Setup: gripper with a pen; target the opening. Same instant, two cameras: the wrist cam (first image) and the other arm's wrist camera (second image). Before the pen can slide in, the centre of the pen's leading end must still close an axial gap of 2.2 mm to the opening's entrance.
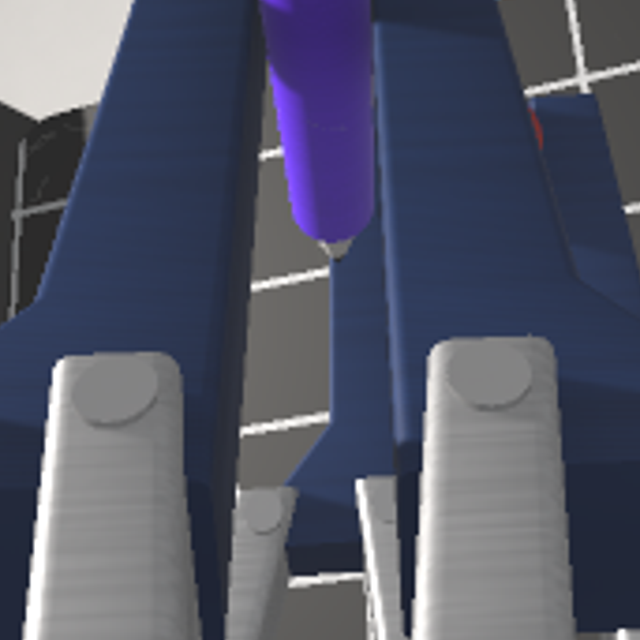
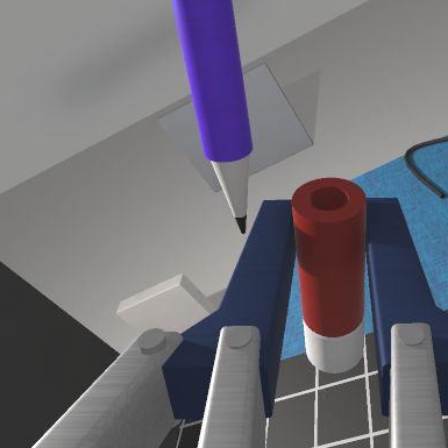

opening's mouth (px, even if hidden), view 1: x=472, y=142
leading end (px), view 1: x=338, y=259
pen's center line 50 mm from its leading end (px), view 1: x=324, y=107
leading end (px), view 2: x=243, y=232
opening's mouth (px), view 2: x=328, y=198
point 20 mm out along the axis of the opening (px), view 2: x=326, y=131
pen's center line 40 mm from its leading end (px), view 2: x=213, y=65
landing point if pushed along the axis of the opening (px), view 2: x=244, y=239
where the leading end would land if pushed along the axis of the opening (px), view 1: x=338, y=264

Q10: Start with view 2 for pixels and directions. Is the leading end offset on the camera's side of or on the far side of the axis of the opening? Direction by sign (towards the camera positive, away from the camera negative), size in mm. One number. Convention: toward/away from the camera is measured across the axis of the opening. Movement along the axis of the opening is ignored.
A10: 12

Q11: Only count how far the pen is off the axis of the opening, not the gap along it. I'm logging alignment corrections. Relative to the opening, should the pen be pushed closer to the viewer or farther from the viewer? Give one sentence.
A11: It should be pushed farther from the viewer.

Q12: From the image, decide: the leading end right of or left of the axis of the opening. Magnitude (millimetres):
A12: left, 22 mm

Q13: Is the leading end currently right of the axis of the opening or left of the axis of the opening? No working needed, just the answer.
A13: left
